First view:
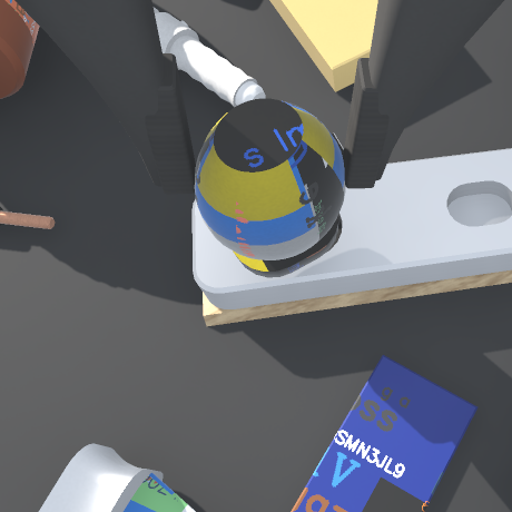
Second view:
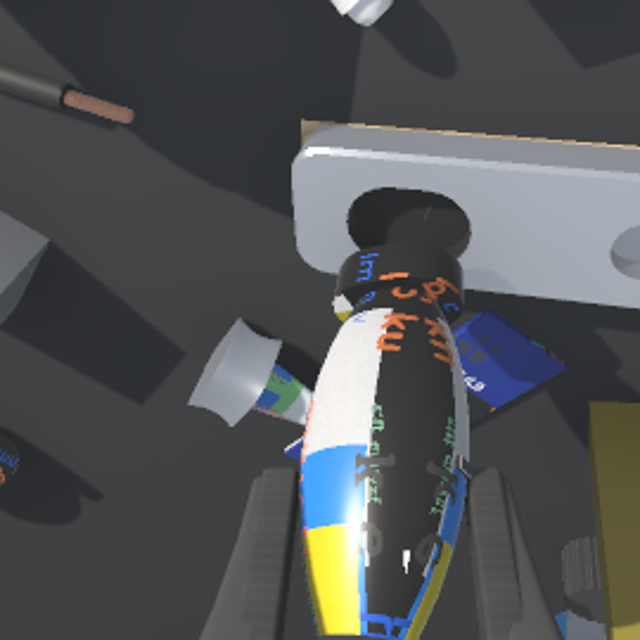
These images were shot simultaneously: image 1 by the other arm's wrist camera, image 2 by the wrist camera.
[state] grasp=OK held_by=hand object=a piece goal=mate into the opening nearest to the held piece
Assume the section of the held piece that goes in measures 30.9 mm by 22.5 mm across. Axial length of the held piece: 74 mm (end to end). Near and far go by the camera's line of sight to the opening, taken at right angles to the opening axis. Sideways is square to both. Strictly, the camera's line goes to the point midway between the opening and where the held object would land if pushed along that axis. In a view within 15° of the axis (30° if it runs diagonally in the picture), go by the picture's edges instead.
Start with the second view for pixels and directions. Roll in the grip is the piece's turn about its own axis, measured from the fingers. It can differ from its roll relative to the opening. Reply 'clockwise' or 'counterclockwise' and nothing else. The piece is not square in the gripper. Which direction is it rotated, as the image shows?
counterclockwise
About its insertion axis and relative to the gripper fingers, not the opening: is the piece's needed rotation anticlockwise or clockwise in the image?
clockwise
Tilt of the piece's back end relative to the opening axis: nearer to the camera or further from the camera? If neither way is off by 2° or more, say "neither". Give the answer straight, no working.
Further
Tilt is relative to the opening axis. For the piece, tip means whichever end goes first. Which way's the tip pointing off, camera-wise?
Toward the camera.
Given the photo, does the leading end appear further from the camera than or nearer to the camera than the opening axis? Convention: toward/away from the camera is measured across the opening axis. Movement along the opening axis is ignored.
Further
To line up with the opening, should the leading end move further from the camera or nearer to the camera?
Nearer
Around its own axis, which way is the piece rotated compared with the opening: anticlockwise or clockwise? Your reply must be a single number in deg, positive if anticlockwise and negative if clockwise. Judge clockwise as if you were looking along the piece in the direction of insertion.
23
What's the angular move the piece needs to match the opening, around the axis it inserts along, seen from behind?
23 degrees clockwise
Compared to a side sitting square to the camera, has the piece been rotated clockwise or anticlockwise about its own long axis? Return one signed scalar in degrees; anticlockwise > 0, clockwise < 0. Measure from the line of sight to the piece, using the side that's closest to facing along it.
27
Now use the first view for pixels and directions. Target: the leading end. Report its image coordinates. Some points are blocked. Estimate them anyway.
[286, 233]
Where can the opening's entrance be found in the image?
[291, 228]
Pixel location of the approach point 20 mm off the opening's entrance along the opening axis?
[279, 192]
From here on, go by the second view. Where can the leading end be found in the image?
[400, 270]
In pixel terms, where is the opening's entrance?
[408, 228]
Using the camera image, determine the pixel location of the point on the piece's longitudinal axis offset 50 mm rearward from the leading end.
[380, 489]
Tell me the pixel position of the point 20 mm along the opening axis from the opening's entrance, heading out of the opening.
[395, 279]
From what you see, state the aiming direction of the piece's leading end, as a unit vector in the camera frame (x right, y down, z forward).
[0.10, -0.70, 0.70]
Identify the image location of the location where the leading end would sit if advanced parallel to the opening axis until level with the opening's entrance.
[405, 249]
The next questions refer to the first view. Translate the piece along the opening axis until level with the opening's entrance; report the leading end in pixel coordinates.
[291, 247]
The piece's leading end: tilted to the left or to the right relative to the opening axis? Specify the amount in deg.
Left, 1°
